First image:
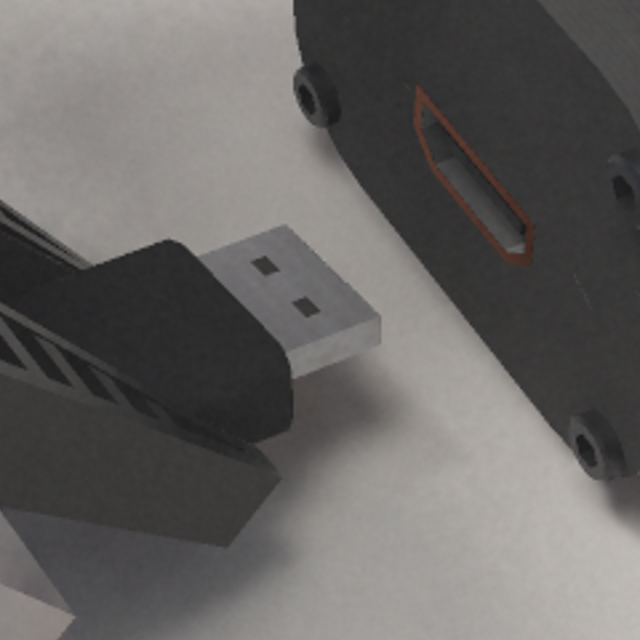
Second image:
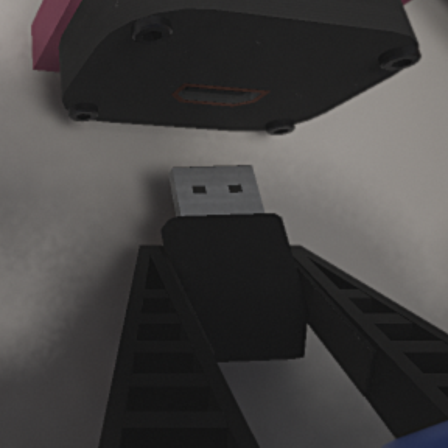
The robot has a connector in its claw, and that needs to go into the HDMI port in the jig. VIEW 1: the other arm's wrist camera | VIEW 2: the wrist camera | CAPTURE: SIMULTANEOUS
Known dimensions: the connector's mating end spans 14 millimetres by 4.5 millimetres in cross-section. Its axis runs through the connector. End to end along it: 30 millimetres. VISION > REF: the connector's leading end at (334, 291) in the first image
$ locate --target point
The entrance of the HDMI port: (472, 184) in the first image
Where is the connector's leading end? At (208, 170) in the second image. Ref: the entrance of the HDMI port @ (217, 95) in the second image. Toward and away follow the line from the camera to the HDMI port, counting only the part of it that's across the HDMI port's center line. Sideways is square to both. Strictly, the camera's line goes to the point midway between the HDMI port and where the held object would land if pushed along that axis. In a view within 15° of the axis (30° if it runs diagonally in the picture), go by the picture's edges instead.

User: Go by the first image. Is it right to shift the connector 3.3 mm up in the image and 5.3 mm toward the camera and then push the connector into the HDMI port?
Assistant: No. Tilt the connector's rear end 2° down in the image and 3° away from the camera, pivoting on its leading end. Roll it 13° clockwise, as seen from its rear end. Then make that move, and slide it straight in.
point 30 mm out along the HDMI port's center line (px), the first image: (124, 333)
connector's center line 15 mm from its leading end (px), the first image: (162, 357)
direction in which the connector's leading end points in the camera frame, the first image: [0.86, -0.30, 0.40]
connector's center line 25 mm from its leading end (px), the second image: (242, 324)
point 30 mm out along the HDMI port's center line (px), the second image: (253, 274)
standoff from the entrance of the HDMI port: 11.7 mm
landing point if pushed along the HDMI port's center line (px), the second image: (197, 109)
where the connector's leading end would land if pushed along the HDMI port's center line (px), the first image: (464, 235)

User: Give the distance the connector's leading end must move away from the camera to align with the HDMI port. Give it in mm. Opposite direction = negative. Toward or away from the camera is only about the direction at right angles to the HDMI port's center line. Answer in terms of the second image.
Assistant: -5.0

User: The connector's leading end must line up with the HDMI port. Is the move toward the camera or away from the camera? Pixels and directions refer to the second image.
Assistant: toward
